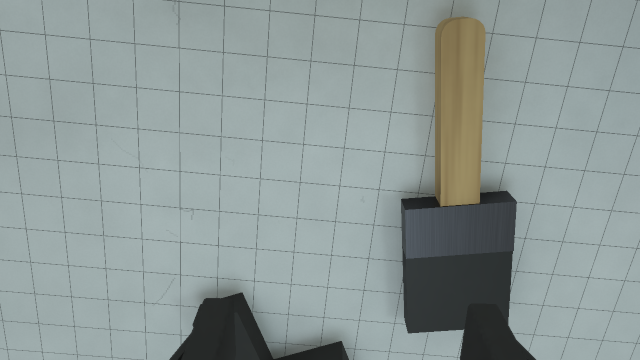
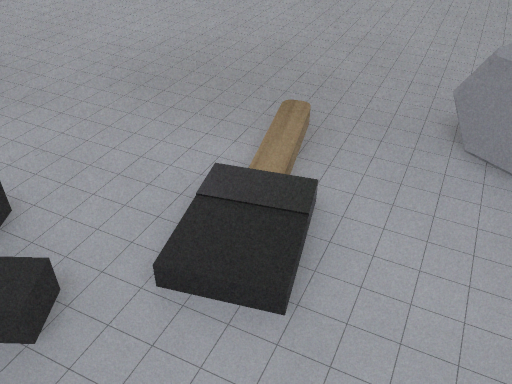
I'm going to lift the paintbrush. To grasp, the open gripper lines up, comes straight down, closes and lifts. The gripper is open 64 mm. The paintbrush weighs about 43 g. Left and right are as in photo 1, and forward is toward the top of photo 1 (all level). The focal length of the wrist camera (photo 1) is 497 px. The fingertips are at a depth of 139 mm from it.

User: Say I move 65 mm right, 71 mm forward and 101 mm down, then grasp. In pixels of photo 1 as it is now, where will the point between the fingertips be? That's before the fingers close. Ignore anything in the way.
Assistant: (495, 34)

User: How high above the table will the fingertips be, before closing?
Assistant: 8 mm

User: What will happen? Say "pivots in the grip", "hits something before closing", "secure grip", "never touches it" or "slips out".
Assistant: secure grip
